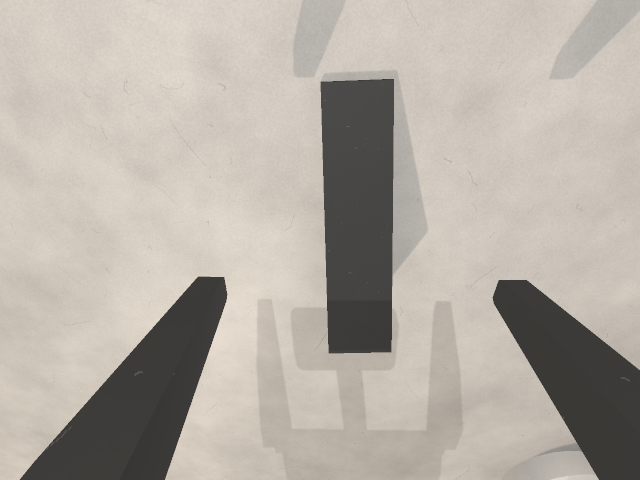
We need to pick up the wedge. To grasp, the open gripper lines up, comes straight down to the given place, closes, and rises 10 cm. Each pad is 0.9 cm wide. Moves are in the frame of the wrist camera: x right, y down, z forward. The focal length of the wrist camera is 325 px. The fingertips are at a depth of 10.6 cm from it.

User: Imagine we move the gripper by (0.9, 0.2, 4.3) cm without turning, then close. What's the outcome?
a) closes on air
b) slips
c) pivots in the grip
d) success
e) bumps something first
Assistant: d

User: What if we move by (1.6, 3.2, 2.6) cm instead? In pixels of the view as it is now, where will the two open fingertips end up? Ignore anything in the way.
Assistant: (284, 354) and (501, 357)

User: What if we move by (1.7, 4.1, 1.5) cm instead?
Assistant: (282, 389) and (517, 391)

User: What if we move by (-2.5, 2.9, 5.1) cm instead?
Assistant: (205, 330) and (386, 332)
